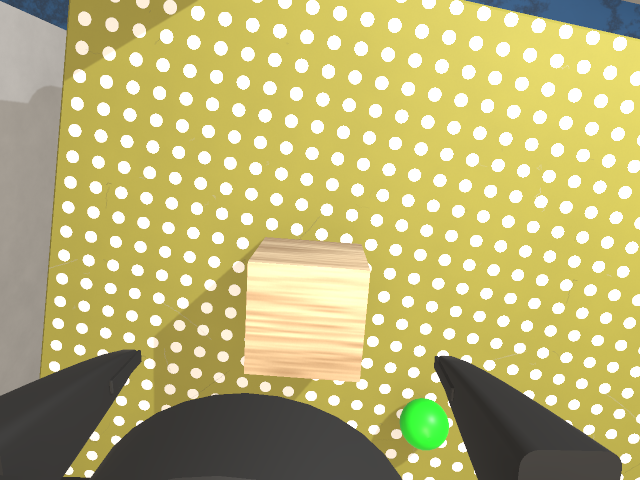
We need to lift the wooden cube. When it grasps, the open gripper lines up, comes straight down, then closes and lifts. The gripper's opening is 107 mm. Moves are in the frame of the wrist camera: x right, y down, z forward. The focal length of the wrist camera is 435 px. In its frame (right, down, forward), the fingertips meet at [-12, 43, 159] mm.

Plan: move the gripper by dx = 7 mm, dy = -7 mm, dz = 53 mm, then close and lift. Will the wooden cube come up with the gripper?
No

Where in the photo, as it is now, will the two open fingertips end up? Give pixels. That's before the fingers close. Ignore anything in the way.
[200, 311] and [421, 315]

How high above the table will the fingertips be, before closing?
70 mm

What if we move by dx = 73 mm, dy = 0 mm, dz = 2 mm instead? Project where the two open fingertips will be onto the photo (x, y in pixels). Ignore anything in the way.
[339, 354] and [630, 360]

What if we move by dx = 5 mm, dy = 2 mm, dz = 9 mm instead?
[163, 354] and [441, 360]
